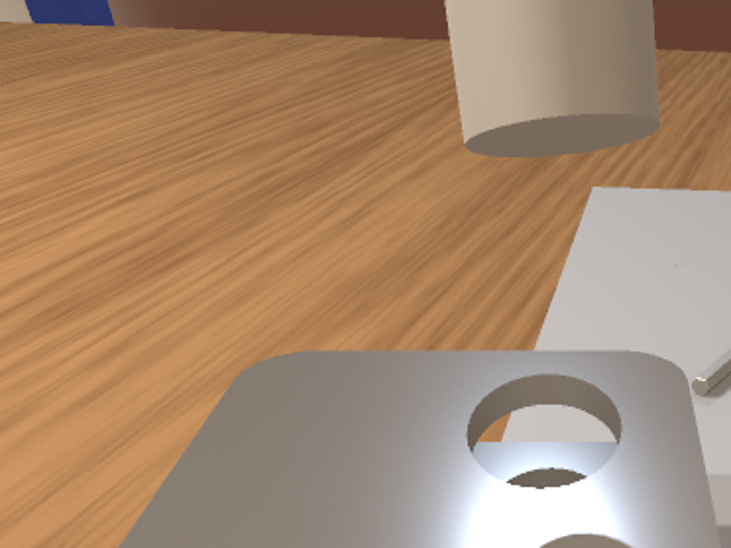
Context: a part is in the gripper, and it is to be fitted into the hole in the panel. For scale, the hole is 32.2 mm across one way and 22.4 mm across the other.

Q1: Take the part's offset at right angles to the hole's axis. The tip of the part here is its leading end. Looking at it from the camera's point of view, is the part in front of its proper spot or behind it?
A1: front
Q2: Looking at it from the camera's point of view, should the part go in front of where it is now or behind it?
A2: behind
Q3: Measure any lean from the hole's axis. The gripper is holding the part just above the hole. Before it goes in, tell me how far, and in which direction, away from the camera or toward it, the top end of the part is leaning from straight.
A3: 20 degrees, away from the camera
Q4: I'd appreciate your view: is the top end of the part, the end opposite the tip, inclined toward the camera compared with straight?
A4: No
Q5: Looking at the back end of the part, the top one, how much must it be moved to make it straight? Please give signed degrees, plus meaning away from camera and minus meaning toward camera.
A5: -20°
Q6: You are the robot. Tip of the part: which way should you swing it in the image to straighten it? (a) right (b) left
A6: b
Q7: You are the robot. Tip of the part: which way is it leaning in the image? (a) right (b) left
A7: a
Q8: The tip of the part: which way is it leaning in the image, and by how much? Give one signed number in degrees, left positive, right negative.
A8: -5°
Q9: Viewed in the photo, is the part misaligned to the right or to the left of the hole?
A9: Right
